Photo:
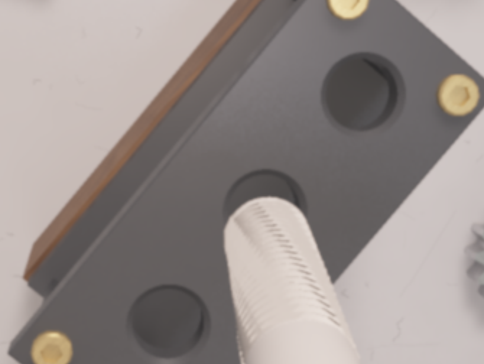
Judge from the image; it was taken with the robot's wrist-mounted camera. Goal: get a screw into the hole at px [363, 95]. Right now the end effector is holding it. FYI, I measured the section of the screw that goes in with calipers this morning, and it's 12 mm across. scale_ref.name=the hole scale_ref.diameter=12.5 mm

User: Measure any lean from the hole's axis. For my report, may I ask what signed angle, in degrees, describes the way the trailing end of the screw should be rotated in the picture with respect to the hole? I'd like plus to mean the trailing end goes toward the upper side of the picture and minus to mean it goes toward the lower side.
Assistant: +8°

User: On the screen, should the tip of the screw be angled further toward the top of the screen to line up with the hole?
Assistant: No

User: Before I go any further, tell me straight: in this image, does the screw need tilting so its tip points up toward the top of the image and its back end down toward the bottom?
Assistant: No

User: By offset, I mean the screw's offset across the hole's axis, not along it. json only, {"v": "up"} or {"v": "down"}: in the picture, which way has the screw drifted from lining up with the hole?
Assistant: {"v": "down"}

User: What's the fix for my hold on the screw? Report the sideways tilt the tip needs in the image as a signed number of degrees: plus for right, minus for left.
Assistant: -4°

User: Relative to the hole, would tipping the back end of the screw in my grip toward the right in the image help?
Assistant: Yes

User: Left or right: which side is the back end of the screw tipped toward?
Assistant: Left

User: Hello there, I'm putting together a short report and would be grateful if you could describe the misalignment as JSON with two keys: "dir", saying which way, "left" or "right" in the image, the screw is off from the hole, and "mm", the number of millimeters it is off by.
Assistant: {"dir": "left", "mm": 21.7}
